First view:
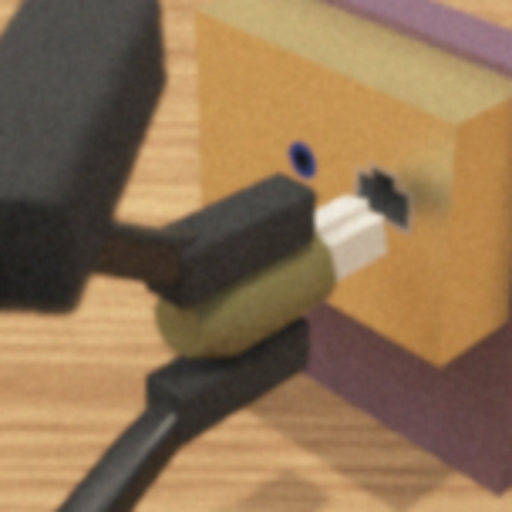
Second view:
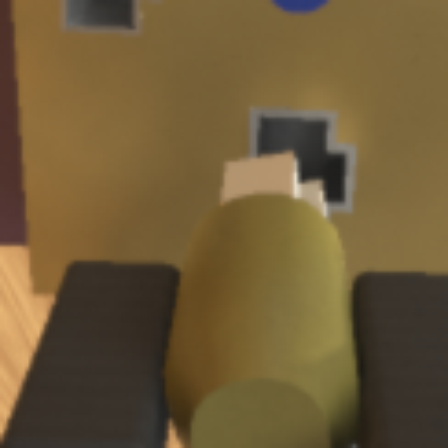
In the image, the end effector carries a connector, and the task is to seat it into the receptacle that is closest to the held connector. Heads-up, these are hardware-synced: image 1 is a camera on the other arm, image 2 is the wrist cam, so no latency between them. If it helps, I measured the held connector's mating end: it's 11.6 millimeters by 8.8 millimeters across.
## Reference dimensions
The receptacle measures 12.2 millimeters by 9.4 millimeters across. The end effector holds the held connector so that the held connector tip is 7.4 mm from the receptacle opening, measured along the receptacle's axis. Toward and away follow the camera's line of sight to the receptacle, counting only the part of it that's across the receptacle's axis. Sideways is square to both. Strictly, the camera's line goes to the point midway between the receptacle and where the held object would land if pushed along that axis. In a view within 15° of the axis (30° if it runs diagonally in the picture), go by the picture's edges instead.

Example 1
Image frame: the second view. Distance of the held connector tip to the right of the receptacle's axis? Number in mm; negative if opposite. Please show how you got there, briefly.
Tip at (269, 211), receptacle at (290, 175)
Gap along the axis ≈ 7.4 mm
Pushed straight in, it lands at (273, 188)
Its miss has a component of 14.5 px left
Scale that way ≈ 9.54 px/mm
Offset = 14.5 / 9.54 = 1.5 mm
Answer: -1.5
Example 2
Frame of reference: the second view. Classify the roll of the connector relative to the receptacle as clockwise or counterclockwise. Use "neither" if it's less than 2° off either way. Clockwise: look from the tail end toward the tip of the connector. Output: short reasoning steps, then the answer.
Across its tip, its midline runs from (226, 218) to (313, 204)
Matched to the receptacle, that would run from (225, 210) to (313, 213)
So it's rolled about 11° counterclockwise
Answer: Counterclockwise
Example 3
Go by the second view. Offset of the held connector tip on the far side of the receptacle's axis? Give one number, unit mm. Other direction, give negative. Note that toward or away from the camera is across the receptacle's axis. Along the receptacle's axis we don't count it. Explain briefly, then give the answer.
The second view: tip at (269, 211), receptacle at (290, 175)
The first view: tip at (360, 227), receptacle at (383, 200)
Let g be the gap along the axis, d the offset away from the second view's camera, and s the offset to the right in the second view
s ≈ -1.5 mm
In the second view it looks 3.8 mm out along the axis: 0.3 g + 0.95 d + 0.02 s = 3.8
In the first view it looks 5.7 mm out along the axis: 0.77 g - 0.42 d - 0.49 s = 5.7
Solving: g = 7.4 mm, d = 1.7 mm
Answer: 1.7
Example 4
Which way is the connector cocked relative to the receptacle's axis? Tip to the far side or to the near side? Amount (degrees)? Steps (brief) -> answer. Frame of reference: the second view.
Tip at (269, 211)
30 mm back along its center line: (264, 360)
If it were straight, that would be at (245, 340)
The difference has a component of 17.1 px to the far side
At about 11.61 px/mm, that's 17.1 / 11.61 = 1.5 mm
Its tail end leans asin(1.5 / 30) = 3° that way, so its tip points to the near side
Answer: Near side, 3°
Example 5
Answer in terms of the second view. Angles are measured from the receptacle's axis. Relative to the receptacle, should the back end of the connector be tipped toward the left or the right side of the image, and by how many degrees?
Toward the left side, 3 degrees
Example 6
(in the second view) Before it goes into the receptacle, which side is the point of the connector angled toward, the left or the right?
It's angled toward the left.
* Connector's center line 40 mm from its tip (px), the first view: (189, 320)
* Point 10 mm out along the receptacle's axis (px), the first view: (343, 221)
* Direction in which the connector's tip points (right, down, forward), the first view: [0.61, -0.30, 0.73]
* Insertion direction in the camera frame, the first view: [0.66, -0.33, 0.68]
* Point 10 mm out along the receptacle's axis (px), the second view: (285, 206)
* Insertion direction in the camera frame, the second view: [0.07, -0.47, 0.88]
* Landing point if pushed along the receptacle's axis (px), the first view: (388, 212)
